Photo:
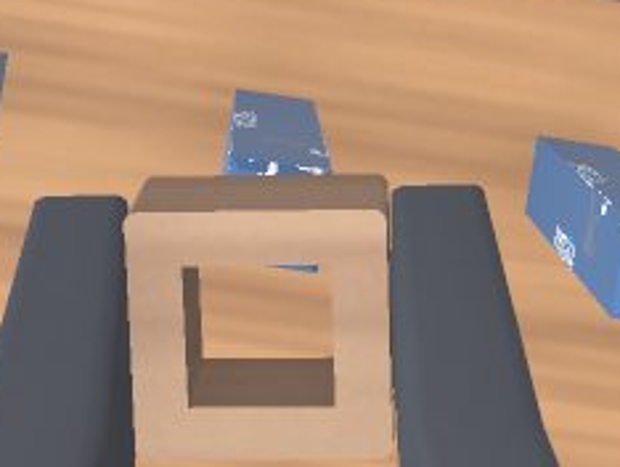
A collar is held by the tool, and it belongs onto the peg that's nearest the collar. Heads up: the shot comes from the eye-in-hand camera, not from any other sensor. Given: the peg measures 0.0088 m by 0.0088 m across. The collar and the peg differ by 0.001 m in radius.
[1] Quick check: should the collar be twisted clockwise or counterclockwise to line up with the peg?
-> clockwise
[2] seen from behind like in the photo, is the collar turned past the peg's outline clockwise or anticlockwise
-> anticlockwise
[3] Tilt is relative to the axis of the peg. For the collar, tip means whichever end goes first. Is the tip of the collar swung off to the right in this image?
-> Yes.
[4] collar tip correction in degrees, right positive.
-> -5
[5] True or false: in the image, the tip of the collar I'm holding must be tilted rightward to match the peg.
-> False
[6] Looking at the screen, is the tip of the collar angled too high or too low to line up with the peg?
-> Too high
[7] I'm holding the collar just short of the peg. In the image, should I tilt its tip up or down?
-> Down
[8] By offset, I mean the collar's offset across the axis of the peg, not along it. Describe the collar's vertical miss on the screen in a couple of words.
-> Too far down
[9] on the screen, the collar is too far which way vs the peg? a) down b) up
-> a
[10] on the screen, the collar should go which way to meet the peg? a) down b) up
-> b
